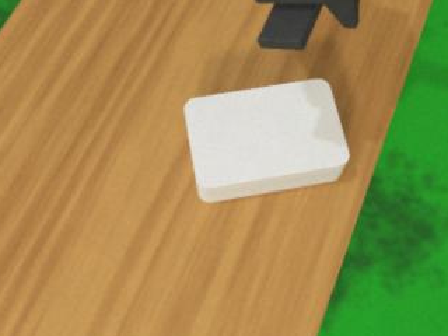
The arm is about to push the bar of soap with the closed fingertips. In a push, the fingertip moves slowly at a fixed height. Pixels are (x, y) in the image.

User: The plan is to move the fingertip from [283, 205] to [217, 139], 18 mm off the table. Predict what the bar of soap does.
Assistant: It slides, and turns clockwise by about 35° (seen from above).
